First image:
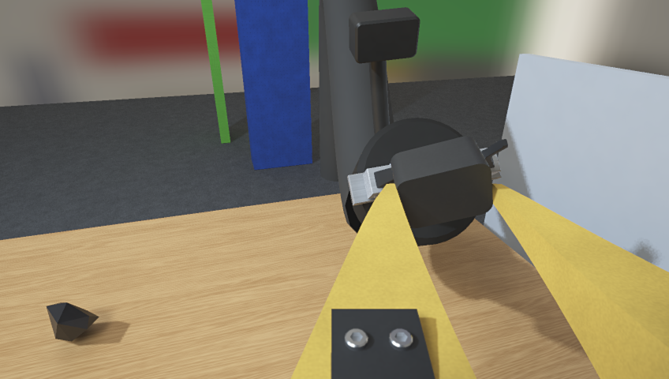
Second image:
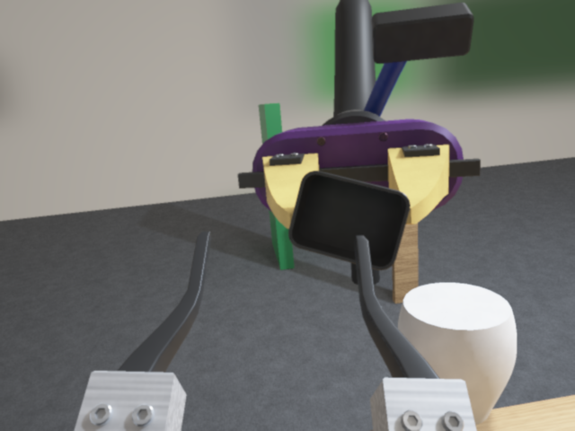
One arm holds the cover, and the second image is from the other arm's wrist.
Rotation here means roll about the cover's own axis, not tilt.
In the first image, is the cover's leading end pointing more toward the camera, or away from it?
Away
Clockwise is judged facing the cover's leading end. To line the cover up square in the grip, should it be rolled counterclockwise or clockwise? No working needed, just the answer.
Counterclockwise
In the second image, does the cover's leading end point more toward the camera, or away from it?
Toward
